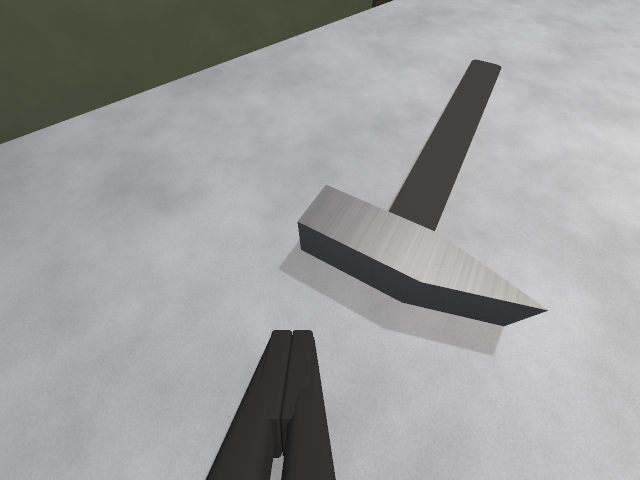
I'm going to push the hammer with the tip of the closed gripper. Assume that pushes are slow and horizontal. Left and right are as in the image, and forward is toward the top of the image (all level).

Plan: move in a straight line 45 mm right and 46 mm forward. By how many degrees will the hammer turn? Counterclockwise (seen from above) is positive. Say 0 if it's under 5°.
0
